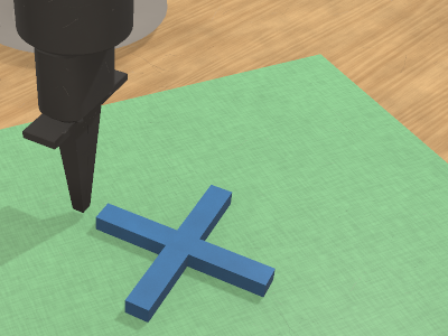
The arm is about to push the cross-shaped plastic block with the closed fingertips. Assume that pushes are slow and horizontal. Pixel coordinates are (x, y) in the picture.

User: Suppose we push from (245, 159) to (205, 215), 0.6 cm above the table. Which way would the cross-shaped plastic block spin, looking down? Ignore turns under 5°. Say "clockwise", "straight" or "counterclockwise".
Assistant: straight
